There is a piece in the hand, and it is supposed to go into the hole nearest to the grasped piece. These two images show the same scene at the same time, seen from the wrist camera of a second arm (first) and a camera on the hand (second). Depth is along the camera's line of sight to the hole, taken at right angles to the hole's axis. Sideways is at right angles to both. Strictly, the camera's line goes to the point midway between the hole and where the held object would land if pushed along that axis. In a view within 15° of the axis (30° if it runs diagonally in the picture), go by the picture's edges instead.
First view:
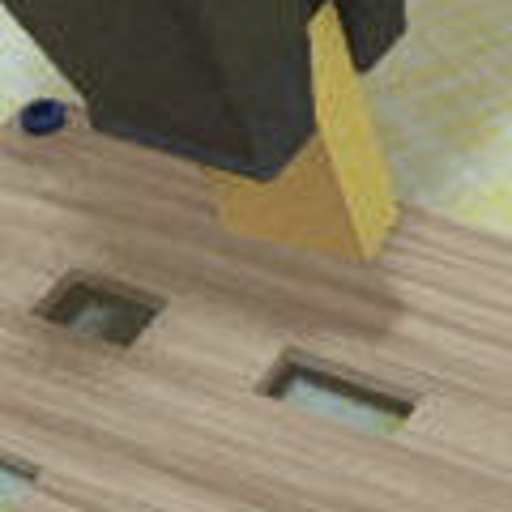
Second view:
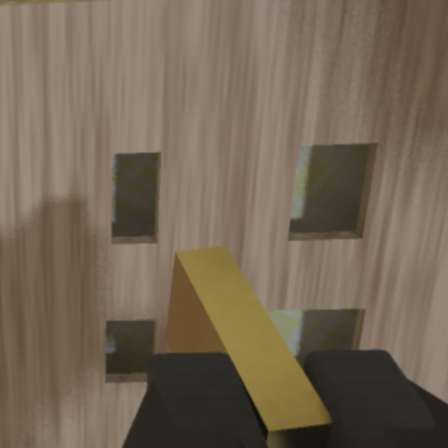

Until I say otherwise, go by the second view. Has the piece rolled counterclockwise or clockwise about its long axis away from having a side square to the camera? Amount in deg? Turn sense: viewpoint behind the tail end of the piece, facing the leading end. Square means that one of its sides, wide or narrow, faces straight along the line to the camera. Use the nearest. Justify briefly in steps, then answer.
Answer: Across its leading end, its midline runs from (169, 297) to (218, 291)
Square to the camera, that would run from (171, 304) to (217, 284)
So it's rolled about 25° clockwise
So: clockwise, 25°
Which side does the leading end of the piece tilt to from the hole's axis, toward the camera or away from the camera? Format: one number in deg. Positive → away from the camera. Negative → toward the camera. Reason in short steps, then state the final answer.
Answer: Leading end at (194, 294)
20 mm back along its center line: (254, 410)
If it were straight, that would be at (234, 394)
The difference has a component of 23.6 px away from the camera
At about 6.4 px/mm, that's 23.6 / 6.4 = 3.7 mm
Its tail end leans asin(3.7 / 20) = 11° that way, so its leading end points toward the camera
So: -11
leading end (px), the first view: (311, 222)
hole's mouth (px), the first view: (338, 391)
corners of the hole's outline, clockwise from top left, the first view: (287, 344), (425, 393), (391, 441), (251, 390)
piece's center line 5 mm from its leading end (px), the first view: (299, 189)
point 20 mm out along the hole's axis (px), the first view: (328, 266)
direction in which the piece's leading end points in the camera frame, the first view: [0.19, 0.58, 0.79]
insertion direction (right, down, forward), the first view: [0.00, 0.64, 0.77]
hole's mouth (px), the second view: (135, 199)
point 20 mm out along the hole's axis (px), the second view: (157, 262)
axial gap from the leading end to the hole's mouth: 29.2 mm
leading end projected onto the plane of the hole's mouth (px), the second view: (155, 196)
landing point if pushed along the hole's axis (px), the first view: (328, 412)
